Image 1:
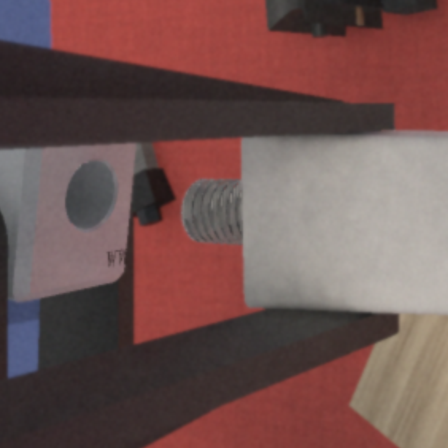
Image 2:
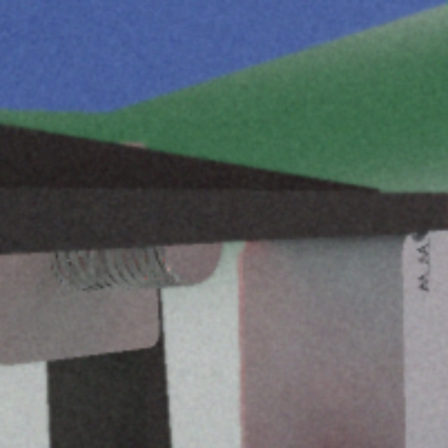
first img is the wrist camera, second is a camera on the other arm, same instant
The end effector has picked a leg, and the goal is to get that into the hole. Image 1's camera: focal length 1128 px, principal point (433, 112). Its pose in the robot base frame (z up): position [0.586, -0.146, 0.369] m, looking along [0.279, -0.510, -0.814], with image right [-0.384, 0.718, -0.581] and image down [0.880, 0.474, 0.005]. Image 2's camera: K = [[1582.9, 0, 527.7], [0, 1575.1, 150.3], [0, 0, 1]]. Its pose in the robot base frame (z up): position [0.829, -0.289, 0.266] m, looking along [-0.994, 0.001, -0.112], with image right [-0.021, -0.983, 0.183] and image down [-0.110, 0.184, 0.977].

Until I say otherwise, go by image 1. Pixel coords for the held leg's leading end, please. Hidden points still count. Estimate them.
(201, 210)
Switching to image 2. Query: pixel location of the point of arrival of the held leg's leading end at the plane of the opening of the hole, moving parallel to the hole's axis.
(300, 239)
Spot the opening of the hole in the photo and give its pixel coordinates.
(307, 330)
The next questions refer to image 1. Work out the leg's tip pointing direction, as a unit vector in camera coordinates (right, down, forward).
[-0.89, 0.02, 0.47]
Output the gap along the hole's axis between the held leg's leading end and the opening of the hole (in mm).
12.9 mm
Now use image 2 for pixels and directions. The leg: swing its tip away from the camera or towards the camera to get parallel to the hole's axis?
away
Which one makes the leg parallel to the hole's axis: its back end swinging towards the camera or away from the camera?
towards
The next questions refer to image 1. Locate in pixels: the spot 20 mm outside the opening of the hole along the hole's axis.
(201, 217)
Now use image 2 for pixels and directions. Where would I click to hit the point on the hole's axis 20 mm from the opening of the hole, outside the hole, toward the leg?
(146, 328)
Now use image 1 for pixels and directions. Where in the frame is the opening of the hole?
(92, 195)
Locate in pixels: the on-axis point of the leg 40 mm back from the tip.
(432, 217)
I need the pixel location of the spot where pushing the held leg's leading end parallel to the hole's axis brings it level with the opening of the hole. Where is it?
(134, 197)
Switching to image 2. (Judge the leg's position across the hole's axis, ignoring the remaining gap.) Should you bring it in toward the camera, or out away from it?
Out away from it
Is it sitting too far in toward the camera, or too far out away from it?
Too far in toward the camera
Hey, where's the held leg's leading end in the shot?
(194, 240)
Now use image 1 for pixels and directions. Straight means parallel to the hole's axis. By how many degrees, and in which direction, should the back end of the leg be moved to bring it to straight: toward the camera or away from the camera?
4°, away from the camera
